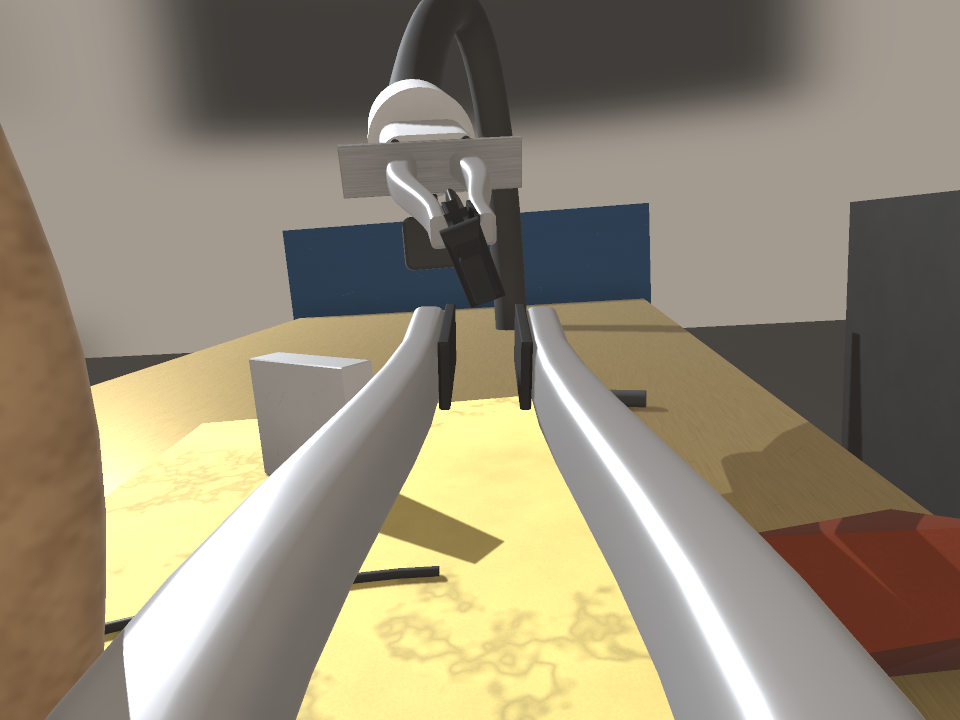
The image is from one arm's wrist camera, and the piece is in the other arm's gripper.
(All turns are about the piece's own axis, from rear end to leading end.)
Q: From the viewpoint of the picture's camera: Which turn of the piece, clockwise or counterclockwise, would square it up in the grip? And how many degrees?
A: Clockwise, 18°
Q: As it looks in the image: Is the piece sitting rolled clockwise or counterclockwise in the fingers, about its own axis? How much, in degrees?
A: Counterclockwise, 18°
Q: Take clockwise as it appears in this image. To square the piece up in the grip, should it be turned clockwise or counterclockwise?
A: Clockwise
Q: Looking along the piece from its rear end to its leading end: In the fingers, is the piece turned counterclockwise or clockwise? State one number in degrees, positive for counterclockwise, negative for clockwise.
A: -18
